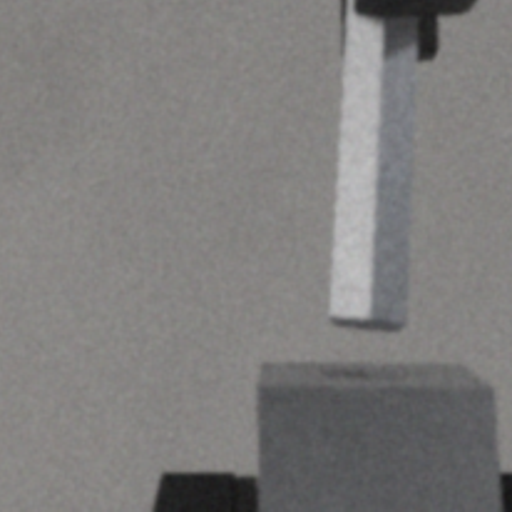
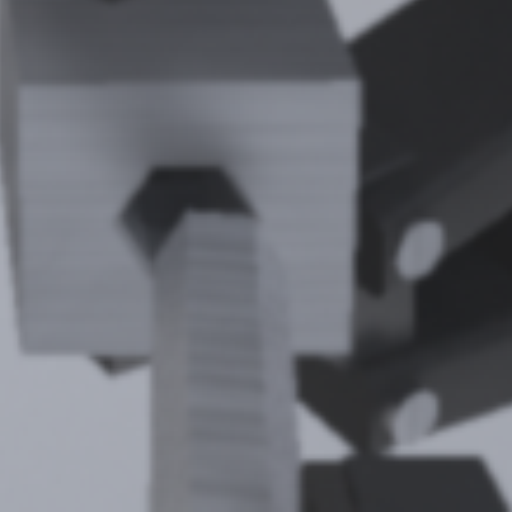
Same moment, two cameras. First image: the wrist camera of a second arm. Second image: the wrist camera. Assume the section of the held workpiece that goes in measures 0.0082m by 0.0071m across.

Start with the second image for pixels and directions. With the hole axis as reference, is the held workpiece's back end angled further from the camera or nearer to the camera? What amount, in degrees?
nearer, 7°
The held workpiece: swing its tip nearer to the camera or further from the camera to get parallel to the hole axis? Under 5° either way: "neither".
nearer
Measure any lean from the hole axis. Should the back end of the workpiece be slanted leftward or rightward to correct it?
It should be slanted rightward.
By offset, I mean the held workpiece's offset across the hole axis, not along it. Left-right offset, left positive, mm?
-1 mm
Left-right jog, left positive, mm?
1 mm
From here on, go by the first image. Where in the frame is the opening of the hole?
[367, 373]
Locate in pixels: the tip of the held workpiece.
[366, 327]
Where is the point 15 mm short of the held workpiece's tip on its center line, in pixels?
[374, 167]
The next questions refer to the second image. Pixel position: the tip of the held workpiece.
[219, 262]
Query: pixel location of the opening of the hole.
[186, 221]
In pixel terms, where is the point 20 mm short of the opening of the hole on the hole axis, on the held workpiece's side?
[238, 443]
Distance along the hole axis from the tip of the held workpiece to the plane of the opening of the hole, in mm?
4 mm
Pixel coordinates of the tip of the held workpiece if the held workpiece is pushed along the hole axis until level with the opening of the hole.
[209, 220]
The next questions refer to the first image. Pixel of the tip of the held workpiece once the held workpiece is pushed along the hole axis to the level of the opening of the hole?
[368, 375]
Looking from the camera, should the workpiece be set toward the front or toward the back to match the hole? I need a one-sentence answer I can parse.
It should be set toward the back.
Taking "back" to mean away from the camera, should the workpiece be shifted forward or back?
back
